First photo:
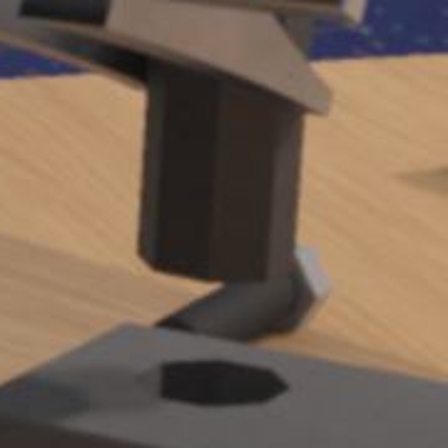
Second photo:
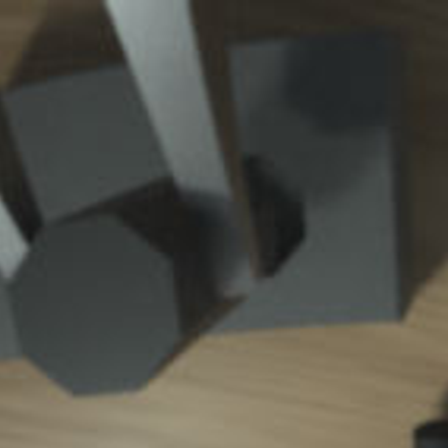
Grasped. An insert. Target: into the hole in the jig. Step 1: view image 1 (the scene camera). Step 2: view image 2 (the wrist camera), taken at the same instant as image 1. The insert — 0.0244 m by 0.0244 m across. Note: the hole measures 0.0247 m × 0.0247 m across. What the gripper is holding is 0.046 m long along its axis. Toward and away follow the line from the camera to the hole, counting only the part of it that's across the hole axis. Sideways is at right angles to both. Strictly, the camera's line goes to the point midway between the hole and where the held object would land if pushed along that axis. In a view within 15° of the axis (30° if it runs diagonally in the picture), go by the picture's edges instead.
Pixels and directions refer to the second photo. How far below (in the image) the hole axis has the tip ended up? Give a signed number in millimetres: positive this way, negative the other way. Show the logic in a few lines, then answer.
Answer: Tip at (207, 237), hole at (241, 218)
Gap along the axis ≈ 21.5 mm
Pushed straight in, it lands at (241, 217)
Its miss has a component of 0.5 px toward the top of the picture
Scale that way ≈ 4.98 px/mm
Offset = 0.5 / 4.98 = 0.1 mm
So: -0.1
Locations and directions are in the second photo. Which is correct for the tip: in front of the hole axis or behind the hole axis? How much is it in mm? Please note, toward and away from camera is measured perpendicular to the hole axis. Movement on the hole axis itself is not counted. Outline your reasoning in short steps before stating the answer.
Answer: The second photo: tip at (207, 237), hole at (241, 218)
The first photo: tip at (214, 261), hole at (211, 382)
Let g be the gap along the axis, d the offset away from the second photo's camera, and s the offset downward in the second photo
s ≈ -0.1 mm
In the second photo it looks 6.6 mm out along the axis: 0.31 g + 0.95 d = 6.6
In the first photo it looks 20.4 mm out along the axis: 0.95 g - 0.02 d + 0.31 s = 20.4
Solving: g = 21.5 mm, d = -0.1 mm
So: 0.1 mm in front
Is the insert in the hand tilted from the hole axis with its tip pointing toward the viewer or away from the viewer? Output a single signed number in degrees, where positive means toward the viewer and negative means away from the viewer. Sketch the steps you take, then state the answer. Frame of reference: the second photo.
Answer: If it were straight, the insert would be seen about 20° from end-on
It's seen about 23° from end-on
Its rear end leans 23 - 20 = 3° away from the viewer, so its tip points toward the viewer
So: 3
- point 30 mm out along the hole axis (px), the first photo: (216, 212)
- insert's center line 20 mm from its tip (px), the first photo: (222, 146)
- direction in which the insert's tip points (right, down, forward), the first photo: [-0.02, 0.97, 0.26]
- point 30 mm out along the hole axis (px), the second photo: (191, 248)
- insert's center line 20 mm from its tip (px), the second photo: (163, 263)
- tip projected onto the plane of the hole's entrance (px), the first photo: (211, 382)
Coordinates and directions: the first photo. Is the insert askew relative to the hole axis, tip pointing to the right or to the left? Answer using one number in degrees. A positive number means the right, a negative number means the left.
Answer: -2
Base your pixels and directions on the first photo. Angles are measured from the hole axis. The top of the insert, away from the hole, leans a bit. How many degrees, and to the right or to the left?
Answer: 2° to the right
